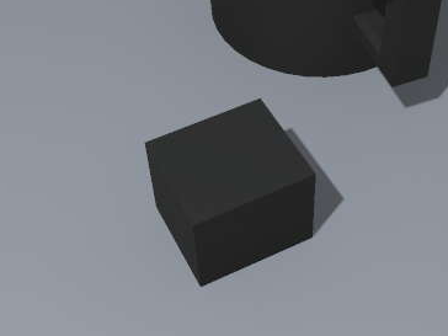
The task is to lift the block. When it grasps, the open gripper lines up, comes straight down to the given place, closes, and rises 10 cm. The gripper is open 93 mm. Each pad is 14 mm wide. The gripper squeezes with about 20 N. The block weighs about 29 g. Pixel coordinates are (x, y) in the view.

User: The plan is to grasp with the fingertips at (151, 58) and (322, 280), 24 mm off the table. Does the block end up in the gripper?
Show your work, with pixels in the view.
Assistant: Way in: clear.
The fingers overlap it by 5 mm from their tips.
Width at the pads: 31 mm
Once gripped, the pads press on it head-on.
Weight: about 29 g
Center of mass: (230, 191), 2 mm horizontally from the middle of where it's gripped
The pads can hold that.
Answer: Yes.
